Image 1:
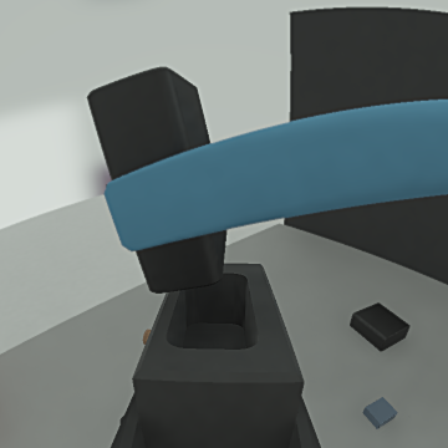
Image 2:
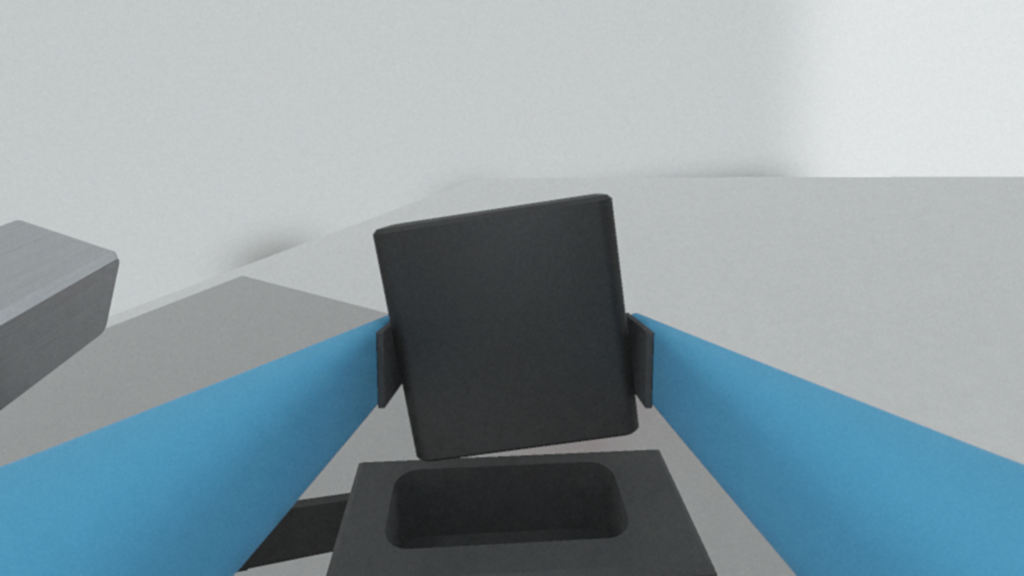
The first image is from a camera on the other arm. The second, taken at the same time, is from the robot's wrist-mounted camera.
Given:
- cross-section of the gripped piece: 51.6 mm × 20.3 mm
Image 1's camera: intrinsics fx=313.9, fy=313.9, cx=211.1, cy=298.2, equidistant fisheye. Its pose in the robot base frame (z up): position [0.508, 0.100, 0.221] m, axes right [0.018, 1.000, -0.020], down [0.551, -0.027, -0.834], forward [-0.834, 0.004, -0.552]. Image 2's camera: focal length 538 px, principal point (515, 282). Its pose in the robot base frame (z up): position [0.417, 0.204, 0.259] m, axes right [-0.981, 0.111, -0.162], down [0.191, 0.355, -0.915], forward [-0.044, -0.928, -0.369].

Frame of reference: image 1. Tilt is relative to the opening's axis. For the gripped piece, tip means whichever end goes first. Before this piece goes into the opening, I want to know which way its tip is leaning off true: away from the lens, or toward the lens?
Away from the lens
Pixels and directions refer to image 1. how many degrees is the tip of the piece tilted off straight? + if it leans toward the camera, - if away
-7°
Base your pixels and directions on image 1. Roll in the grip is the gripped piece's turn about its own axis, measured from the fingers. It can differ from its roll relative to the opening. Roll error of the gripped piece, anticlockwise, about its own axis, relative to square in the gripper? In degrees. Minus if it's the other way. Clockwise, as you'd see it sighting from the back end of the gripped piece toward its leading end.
-1
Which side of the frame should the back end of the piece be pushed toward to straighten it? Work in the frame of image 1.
Right
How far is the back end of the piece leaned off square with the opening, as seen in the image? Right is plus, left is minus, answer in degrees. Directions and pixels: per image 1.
-13°
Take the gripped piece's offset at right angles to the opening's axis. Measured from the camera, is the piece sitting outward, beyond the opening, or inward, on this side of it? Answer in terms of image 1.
Outward
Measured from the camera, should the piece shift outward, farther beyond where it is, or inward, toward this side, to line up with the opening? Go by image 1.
Inward
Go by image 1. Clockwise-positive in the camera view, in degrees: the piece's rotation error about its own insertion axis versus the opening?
4°
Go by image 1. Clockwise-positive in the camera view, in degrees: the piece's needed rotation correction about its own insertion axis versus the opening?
-4°
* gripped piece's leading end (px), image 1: (196, 250)
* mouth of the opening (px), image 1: (214, 301)
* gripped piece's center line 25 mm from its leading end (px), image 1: (176, 176)
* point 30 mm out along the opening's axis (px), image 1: (215, 209)
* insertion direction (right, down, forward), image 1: [0.00, 0.91, 0.41]
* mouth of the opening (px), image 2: (506, 501)
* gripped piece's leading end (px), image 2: (527, 430)
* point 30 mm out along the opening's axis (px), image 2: (505, 396)
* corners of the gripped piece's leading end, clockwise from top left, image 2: (432, 427), (622, 401), (637, 434), (418, 463)
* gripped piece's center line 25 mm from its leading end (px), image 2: (511, 331)
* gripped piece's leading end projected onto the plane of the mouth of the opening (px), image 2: (526, 481)
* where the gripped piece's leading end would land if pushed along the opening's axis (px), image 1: (196, 294)
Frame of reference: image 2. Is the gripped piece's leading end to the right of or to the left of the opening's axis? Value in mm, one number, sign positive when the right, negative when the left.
4.9
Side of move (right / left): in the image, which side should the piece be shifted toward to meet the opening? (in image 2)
Left
